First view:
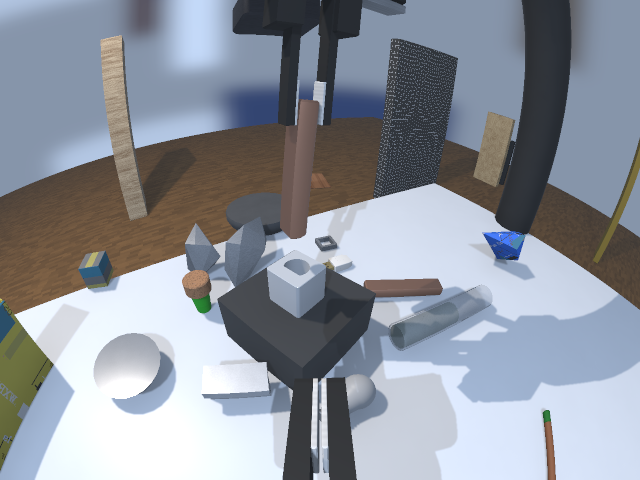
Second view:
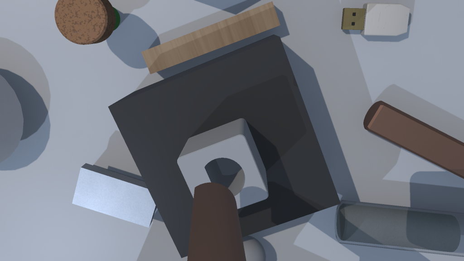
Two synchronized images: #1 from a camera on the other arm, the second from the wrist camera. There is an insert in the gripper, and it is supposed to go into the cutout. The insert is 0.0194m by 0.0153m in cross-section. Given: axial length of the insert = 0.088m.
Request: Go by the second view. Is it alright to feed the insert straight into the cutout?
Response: No. Swing the insert's rear end 5° to the left and 4° further from the camera, pivoting on its tip. Twist it 20° anticlockwise, as seen from its rear end. Move the insert 3.0 mm to the right. Then guide it straight in.

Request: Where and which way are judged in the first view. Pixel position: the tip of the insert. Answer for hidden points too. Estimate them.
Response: (292, 233)

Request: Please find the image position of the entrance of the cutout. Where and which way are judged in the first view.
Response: (296, 267)

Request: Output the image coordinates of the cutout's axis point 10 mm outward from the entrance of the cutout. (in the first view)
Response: (296, 256)

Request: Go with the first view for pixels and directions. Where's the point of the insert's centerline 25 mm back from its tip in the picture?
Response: (294, 198)

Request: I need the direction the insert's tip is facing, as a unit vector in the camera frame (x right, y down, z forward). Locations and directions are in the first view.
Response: [-0.11, 0.87, 0.49]

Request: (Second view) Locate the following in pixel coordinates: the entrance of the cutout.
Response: (223, 178)

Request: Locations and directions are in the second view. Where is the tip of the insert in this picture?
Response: (210, 205)

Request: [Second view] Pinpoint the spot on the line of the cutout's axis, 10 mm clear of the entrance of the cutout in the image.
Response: (221, 187)

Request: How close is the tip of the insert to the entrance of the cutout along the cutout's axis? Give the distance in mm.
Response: 30.0 mm

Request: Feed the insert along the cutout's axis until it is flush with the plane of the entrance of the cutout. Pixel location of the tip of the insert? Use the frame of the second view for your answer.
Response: (216, 176)

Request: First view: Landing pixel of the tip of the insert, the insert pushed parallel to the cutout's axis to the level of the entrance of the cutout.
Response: (292, 267)

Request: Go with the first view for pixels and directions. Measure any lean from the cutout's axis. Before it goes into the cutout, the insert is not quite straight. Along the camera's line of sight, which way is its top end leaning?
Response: Away from the camera

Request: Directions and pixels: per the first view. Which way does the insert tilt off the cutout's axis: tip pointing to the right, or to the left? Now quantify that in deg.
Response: 4° left

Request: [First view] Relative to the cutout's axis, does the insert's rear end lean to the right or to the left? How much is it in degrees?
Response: 4° right
